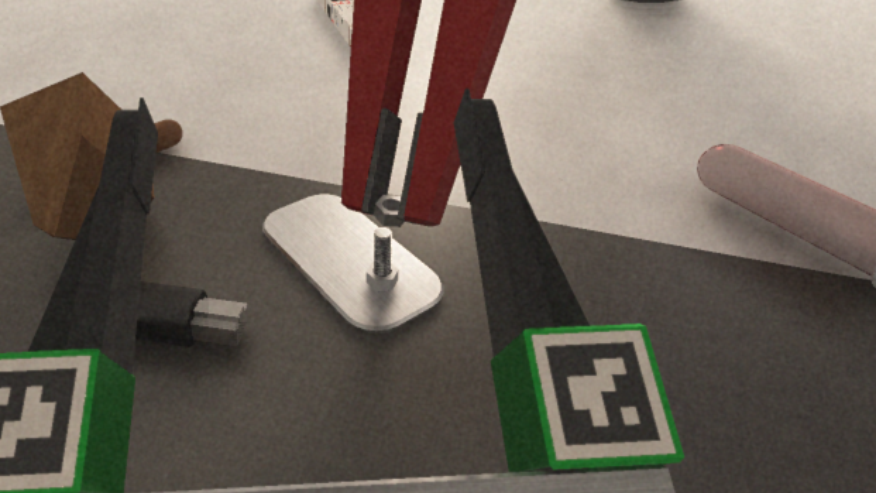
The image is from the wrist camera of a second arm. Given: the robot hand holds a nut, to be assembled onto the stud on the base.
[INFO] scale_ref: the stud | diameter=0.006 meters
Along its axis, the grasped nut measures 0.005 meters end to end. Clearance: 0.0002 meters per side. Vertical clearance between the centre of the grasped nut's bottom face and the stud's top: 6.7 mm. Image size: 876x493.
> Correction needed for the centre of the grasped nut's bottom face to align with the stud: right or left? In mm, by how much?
2.3 mm left
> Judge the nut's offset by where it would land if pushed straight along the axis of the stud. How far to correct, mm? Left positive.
2.3 mm
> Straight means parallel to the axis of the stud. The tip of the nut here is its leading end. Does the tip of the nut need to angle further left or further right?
Further right
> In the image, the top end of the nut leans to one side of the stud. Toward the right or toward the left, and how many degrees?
Toward the right, 6.6°
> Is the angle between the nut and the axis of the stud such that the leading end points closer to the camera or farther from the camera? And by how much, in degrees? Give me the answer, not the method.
2.6° farther
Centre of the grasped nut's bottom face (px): [390, 217]
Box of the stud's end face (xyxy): [374, 226, 391, 237]
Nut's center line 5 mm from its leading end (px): [392, 205]
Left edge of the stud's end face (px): [374, 231]
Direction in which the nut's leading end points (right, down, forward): [-0.09, 0.84, 0.53]
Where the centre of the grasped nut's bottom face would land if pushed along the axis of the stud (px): [390, 234]
